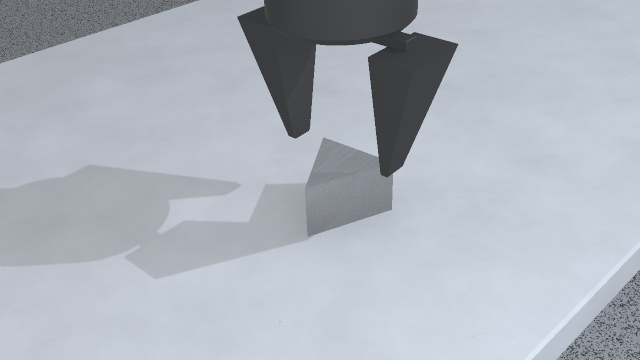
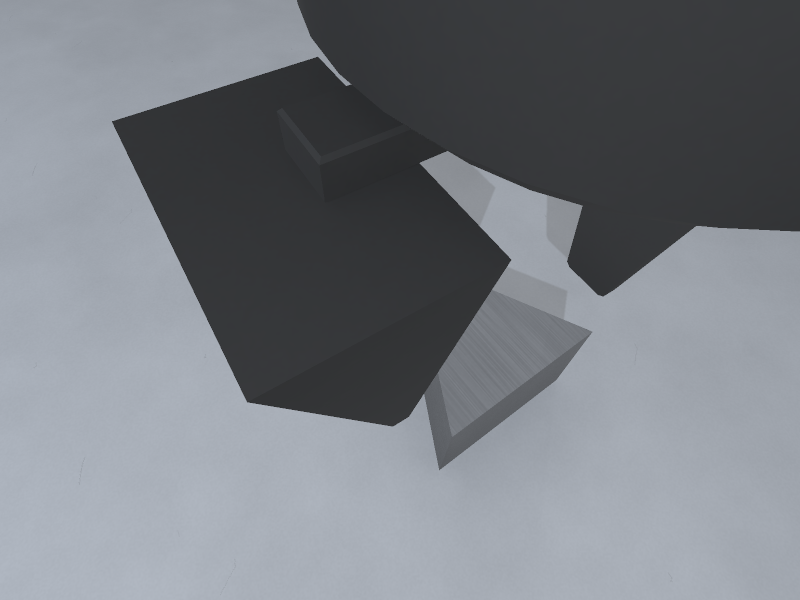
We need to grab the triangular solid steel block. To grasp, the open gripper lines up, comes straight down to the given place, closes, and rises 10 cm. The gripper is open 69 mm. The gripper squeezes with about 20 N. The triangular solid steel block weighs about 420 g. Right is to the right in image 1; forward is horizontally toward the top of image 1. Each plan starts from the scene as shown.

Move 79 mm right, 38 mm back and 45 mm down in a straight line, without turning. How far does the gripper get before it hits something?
About 13 mm

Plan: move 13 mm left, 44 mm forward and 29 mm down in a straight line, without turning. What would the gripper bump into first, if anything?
The triangular solid steel block

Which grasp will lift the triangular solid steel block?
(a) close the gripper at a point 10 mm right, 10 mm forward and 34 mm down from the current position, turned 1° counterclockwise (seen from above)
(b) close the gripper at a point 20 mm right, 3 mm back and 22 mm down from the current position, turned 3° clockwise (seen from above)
(a)

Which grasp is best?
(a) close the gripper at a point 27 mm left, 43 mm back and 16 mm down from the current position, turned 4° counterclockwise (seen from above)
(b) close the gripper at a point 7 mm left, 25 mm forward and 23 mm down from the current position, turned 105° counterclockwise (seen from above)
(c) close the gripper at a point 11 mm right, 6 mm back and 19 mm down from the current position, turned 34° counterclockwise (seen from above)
(c)
